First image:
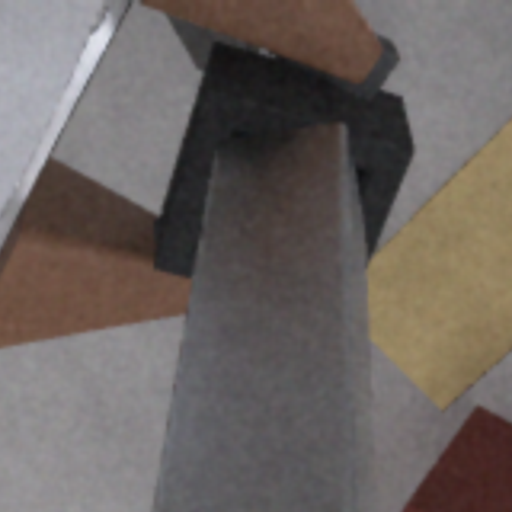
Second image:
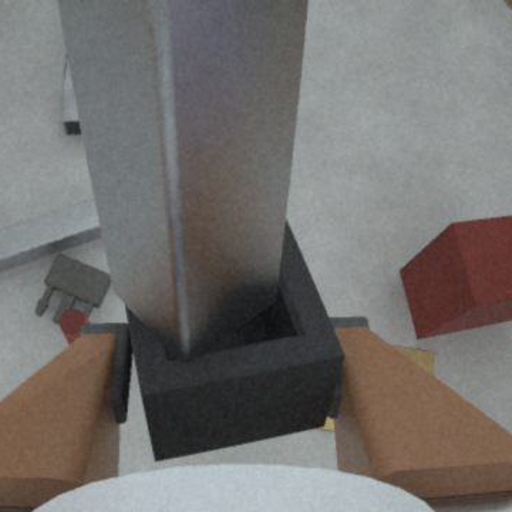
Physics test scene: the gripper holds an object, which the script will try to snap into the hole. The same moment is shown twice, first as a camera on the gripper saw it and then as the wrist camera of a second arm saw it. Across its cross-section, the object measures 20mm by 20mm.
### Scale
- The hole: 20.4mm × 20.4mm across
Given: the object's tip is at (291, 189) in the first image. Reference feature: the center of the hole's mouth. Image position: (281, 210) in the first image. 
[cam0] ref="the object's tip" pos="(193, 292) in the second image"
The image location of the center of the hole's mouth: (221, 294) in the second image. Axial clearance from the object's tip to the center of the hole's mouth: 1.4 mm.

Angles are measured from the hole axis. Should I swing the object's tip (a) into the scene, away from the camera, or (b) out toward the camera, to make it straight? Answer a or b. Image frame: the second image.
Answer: b

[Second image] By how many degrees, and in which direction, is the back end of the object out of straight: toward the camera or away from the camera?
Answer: 2°, toward the camera

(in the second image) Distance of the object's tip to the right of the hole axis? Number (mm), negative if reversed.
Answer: -5

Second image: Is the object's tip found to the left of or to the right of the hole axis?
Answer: Left

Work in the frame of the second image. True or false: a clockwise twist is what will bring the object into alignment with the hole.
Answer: True

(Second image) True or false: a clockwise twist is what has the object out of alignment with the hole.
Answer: False
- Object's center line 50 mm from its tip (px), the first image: (282, 351)
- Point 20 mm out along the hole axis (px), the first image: (282, 270)
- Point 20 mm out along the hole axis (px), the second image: (221, 204)
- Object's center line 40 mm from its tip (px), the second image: (184, 84)
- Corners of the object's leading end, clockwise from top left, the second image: (109, 287), (202, 230), (280, 298), (184, 366)
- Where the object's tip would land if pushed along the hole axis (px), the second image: (194, 298)
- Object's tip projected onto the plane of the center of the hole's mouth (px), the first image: (291, 185)
